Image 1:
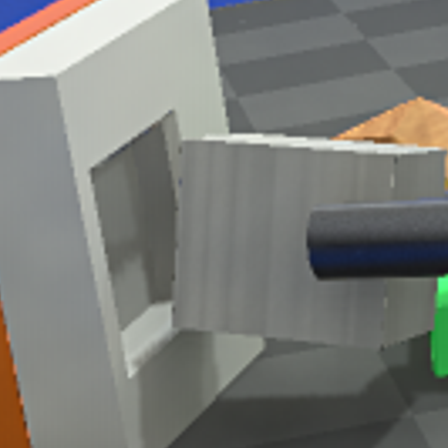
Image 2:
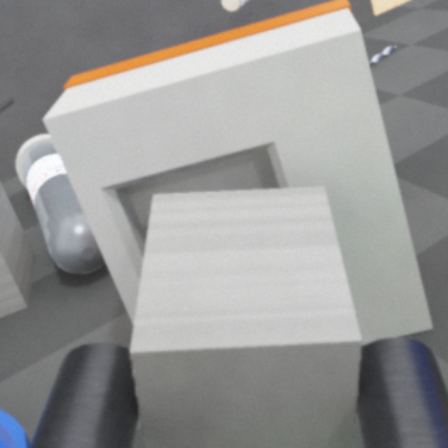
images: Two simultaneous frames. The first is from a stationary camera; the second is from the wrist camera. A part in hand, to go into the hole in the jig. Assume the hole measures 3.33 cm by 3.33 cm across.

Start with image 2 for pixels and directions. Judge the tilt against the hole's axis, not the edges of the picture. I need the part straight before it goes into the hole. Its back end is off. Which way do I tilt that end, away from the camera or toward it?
Toward the camera.
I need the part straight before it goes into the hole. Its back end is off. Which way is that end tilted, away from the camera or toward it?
Away from the camera.
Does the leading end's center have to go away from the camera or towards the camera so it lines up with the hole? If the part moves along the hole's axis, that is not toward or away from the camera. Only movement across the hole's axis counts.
Away
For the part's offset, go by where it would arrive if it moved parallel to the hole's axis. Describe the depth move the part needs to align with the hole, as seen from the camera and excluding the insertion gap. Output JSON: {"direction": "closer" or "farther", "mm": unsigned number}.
{"direction": "farther", "mm": 2.1}
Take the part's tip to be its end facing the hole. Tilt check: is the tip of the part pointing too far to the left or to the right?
left
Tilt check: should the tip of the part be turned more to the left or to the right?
right
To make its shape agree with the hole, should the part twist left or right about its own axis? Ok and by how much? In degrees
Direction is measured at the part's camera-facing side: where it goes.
15° left
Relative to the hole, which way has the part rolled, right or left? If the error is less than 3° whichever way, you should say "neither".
Right
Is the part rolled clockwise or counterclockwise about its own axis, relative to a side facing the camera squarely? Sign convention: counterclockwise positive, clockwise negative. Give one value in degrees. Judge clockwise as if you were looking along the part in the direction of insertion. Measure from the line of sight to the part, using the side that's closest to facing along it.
0
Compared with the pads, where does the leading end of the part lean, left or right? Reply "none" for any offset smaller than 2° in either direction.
Left
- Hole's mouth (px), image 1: (152, 240)
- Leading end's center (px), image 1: (210, 227)
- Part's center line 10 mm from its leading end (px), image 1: (264, 232)
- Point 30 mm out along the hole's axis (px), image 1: (313, 233)
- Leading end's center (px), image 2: (241, 256)
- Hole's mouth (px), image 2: (213, 241)
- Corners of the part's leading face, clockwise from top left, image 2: (153, 194), (324, 186), (320, 312), (167, 319)
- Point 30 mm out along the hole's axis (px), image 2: (204, 336)
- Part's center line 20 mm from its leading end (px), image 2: (245, 333)
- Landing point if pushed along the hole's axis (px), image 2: (242, 234)
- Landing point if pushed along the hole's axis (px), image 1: (166, 229)
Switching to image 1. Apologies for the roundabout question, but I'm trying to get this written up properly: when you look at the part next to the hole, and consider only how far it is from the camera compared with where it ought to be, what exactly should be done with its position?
Move it closer to the camera
